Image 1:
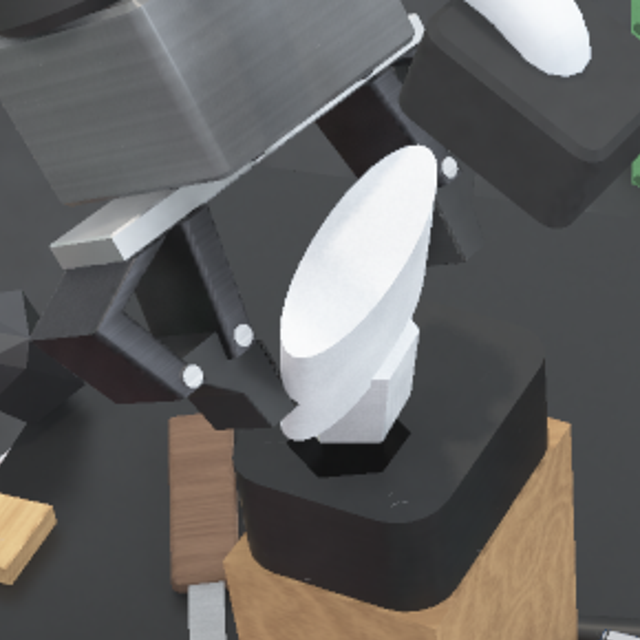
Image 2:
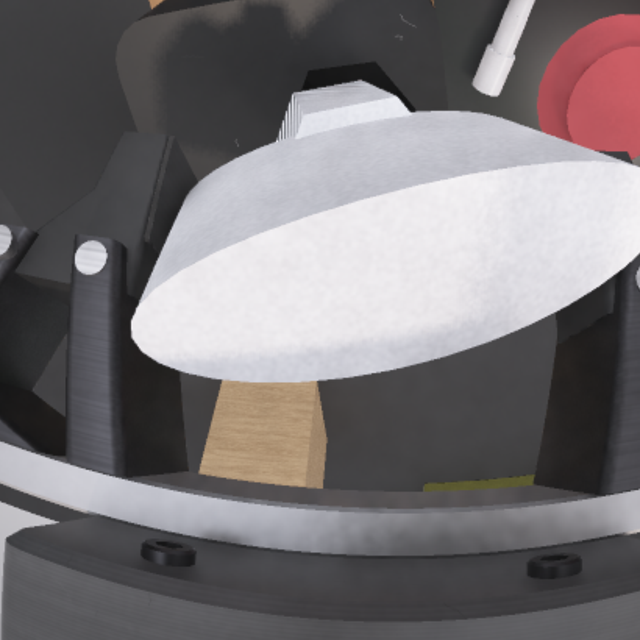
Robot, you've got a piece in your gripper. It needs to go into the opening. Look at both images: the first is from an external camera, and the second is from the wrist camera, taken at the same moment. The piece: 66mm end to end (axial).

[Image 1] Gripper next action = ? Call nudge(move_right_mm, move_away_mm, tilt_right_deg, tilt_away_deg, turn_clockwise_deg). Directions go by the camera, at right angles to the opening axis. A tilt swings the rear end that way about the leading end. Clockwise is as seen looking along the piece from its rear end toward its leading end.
nudge(-1.3, -2.2, -6, 22, 0)
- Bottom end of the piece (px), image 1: (349, 397)
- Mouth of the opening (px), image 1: (348, 438)
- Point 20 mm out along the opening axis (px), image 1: (340, 374)
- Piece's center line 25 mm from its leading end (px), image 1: (353, 345)
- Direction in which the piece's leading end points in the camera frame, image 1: [-0.16, 0.41, 0.90]
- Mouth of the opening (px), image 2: (351, 117)
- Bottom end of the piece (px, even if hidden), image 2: (337, 143)
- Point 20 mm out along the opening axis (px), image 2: (346, 165)
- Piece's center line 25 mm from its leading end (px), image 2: (357, 173)
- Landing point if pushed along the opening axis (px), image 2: (340, 119)
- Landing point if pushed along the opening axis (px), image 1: (353, 431)
